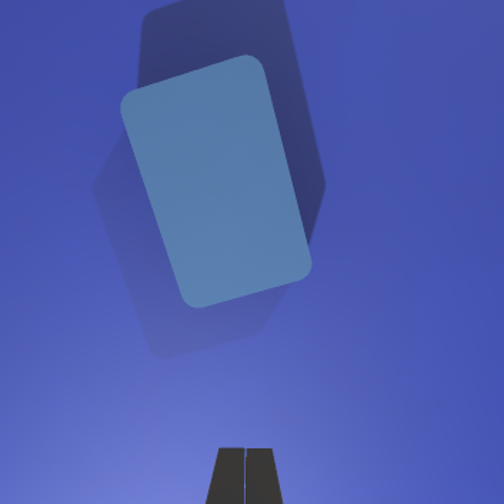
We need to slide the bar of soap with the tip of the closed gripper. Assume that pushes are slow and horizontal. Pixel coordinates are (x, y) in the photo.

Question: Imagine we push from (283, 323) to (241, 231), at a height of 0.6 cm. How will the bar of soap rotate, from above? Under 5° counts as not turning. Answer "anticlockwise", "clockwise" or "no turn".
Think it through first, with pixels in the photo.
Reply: In the photo, it goes mostly up.
The center of mass is at (222, 189).
The push's line passes through the center of mass.
Pushing up, through the center of mass, slides it with almost no turn.
Answer: no turn
